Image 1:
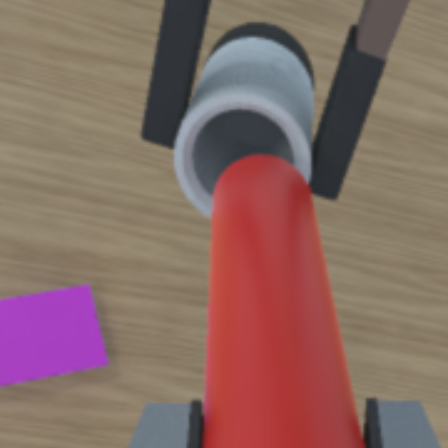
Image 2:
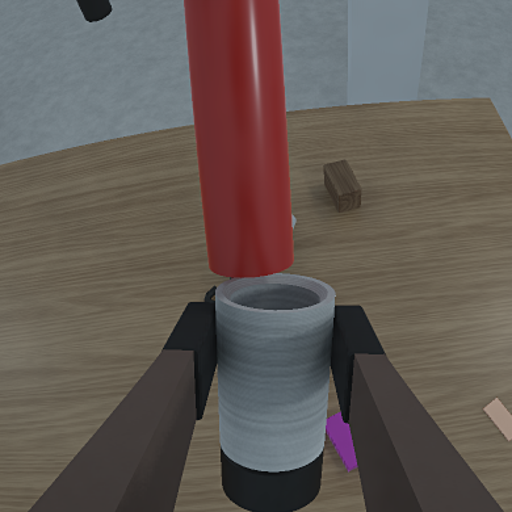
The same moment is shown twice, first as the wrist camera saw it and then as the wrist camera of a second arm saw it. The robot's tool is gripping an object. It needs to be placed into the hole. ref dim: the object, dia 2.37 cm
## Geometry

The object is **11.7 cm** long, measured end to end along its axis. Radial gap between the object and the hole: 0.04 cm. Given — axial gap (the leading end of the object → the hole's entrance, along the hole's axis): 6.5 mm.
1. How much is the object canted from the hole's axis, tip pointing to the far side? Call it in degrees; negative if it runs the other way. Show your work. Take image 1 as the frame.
Tip at (262, 205)
50 mm back along its center line: (270, 301)
If it were straight, that would be at (247, 310)
The difference has a component of 13.0 px to the near side
At about 4.55 px/mm, that's 13.0 / 4.55 = 2.9 mm
Its rear end leans asin(2.9 / 50) = 3° that way, so its tip points to the far side
Final answer: 3
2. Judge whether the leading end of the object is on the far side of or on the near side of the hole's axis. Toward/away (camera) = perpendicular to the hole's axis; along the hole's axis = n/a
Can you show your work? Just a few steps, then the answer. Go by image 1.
Image 1: tip at (262, 205), hole at (242, 164)
Image 2: tip at (251, 262), hole at (275, 290)
Let g be the gap along the axis, d the offset away from image 1's camera, and s the offset to the right in image 1
s ≈ 6.3 mm
In image 1 it looks 7.8 mm out along the axis: 0.36 g + 0.93 d - 0.04 s = 7.8
In image 2 it looks 7.9 mm out along the axis: 0.94 g + 0.33 d - 0.03 s = 7.9
Solving: g = 6.4 mm, d = 6.2 mm
Final answer: Far side
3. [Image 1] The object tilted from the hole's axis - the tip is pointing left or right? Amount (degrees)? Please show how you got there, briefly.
Tip at (262, 205)
50 mm back along its center line: (270, 301)
If it were straight, that would be at (247, 310)
The difference has a component of 21.2 px right
At about 5.22 px/mm, that's 21.2 / 5.22 = 4.1 mm
Its rear end leans asin(4.1 / 50) = 5° that way, so its tip points left
Final answer: Left, 5°
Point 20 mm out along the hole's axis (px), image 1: (235, 198)
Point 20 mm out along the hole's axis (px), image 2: (276, 218)
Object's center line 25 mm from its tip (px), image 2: (244, 173)
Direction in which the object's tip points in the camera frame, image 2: [0.06, 0.90, 0.43]
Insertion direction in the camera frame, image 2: [-0.01, 0.93, 0.37]
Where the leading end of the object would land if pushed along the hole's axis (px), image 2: (251, 284)
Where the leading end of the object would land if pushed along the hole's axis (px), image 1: (264, 194)
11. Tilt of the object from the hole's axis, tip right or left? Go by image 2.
Right
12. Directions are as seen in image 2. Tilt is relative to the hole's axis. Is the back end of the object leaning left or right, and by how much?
Left, 4°
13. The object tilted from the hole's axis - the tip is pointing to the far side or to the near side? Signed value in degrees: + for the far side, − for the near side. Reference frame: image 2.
4
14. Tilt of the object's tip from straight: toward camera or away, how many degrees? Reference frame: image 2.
Away, 4°
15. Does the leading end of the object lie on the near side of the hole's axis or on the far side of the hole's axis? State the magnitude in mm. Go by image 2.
Far side, 5.6 mm
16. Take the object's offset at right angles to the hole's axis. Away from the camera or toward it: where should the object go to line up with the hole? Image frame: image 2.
Toward it
